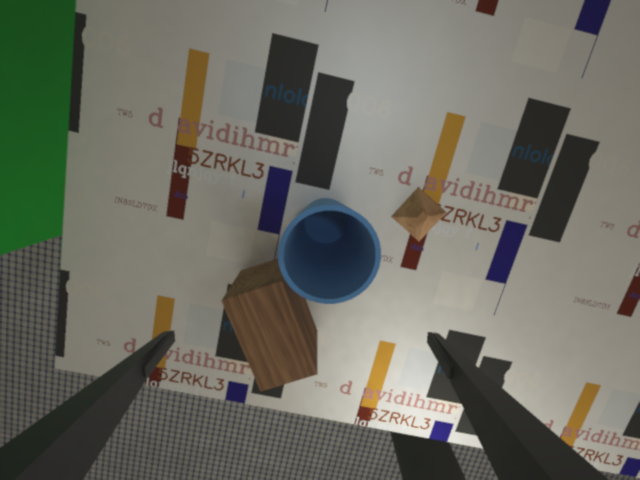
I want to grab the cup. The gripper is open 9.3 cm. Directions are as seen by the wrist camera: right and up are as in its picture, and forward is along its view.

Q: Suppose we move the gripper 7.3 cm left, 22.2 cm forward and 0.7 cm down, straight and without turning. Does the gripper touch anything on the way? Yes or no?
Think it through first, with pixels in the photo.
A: Path of the gripper's tip: [301, 336] to [239, 283]
Height above the table: 21.4 cm to 0.0 cm
After 11.1 cm, a finger hits the cup at [327, 301].
Answer: Yes

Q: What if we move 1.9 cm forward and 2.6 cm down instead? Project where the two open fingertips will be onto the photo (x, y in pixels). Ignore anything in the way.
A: [193, 386] and [413, 387]

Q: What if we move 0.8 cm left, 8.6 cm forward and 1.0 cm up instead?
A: [219, 281] and [372, 282]

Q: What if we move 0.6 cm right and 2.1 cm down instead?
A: [190, 391] and [442, 392]

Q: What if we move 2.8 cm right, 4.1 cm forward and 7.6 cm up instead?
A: [266, 156] and [458, 158]
